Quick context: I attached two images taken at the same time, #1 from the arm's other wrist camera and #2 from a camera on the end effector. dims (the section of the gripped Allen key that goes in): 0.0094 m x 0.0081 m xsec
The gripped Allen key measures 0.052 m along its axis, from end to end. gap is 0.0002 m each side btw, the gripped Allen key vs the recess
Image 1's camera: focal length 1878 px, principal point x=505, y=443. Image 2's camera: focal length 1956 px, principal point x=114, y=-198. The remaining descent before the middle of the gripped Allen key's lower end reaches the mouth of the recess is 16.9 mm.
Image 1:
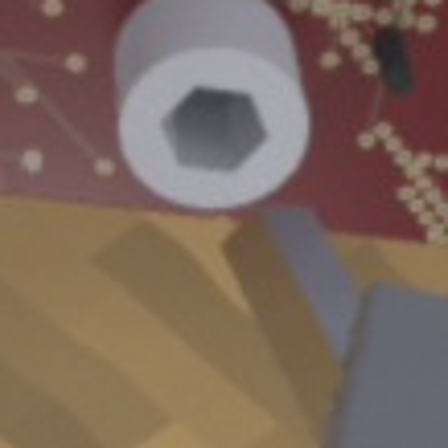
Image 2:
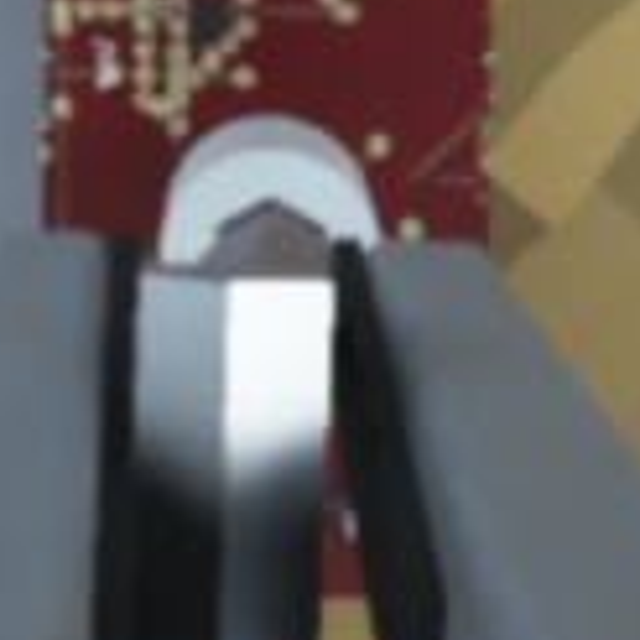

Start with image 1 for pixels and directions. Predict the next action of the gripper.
Swing the gripped Allen key's rear end 11° left, pivoting on its tip. Move the gripped Allen key 3.4 mm left and 1.1 mm to the near side. Then guide it straight in.
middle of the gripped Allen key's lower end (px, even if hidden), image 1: x=271, y=243
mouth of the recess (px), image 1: x=214, y=130
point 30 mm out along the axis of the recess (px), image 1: x=242, y=333
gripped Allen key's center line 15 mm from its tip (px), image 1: x=326, y=346
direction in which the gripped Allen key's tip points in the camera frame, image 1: [-0.37, -0.62, 0.69]
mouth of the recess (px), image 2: x=270, y=258
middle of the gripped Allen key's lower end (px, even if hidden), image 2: x=275, y=276
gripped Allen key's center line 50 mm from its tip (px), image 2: x=231, y=391
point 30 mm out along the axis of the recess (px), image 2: x=276, y=395
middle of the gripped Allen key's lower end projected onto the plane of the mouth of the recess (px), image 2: x=271, y=212
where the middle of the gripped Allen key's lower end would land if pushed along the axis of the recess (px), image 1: x=253, y=136
